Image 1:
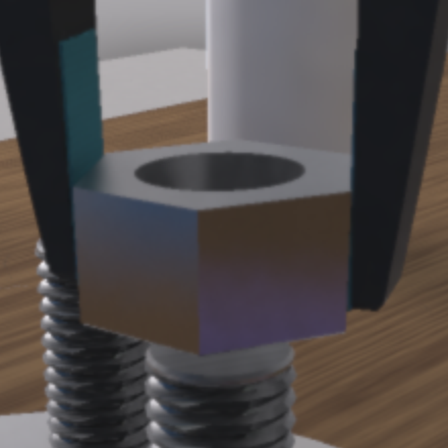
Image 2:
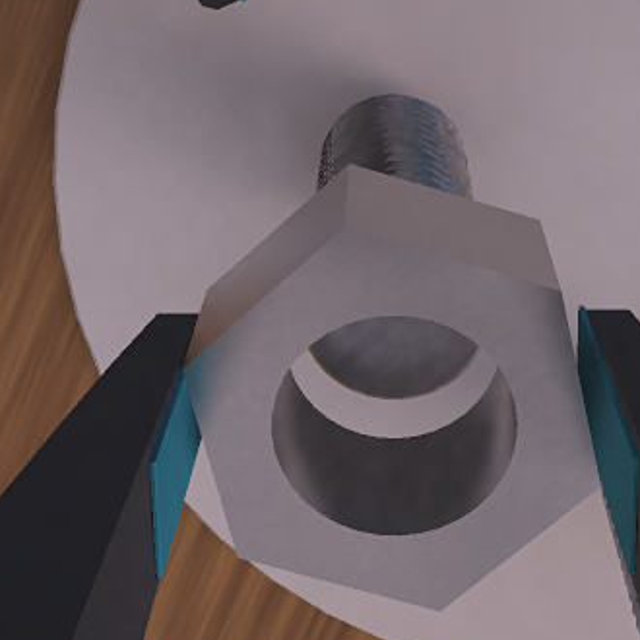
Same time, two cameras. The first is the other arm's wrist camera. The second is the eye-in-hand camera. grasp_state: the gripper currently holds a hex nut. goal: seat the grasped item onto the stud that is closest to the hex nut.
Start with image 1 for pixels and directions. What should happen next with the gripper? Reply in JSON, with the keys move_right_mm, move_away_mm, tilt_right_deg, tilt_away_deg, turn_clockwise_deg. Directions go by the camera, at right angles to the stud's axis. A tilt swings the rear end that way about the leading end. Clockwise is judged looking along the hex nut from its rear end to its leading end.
{"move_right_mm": -0.1, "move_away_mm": 0.1, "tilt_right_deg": 0, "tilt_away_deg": 0, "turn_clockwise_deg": 0}
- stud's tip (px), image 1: (219, 348)
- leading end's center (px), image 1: (220, 303)
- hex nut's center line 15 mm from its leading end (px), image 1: (219, 207)
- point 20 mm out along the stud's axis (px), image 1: (218, 222)
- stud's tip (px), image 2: (394, 316)
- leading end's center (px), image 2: (393, 341)
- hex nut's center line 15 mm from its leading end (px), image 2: (394, 403)
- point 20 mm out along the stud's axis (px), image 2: (395, 393)
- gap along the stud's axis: 7.4 mm
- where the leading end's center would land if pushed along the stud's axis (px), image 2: (393, 315)
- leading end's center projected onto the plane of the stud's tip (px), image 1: (220, 349)
